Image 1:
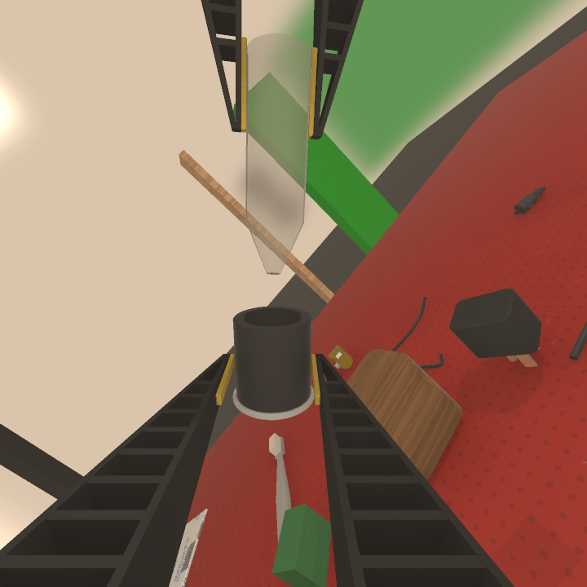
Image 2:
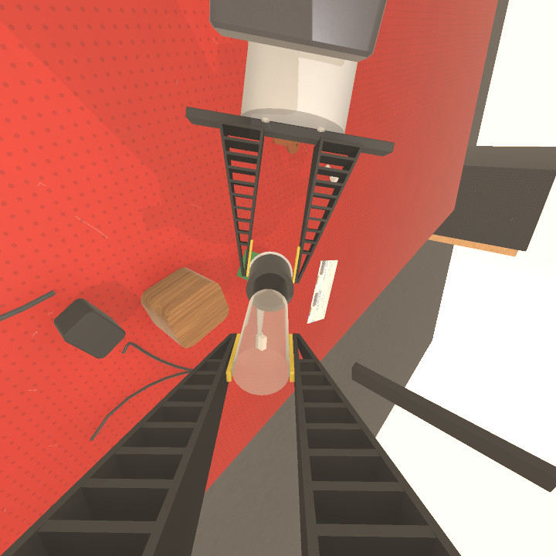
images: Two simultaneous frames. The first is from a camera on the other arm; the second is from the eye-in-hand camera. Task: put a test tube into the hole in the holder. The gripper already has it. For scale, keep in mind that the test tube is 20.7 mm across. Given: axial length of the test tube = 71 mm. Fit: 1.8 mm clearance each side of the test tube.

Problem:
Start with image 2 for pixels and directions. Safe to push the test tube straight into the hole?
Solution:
Not yet. Swing the test tube's tail end 2° right, pivoting on its tip. Move the test tube 6 mm to the far side. Then guide it straight in.
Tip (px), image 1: (273, 273)
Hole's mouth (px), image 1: (272, 316)
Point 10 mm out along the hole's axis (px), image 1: (272, 292)
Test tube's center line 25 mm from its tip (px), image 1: (275, 203)
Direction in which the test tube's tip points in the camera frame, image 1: [-0.04, 0.98, 0.21]
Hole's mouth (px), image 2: (270, 290)
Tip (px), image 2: (269, 293)
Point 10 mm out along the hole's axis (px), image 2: (270, 296)
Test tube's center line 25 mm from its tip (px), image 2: (267, 312)
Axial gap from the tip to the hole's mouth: 18 mm
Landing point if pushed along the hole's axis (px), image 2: (269, 282)
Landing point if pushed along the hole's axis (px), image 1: (274, 321)
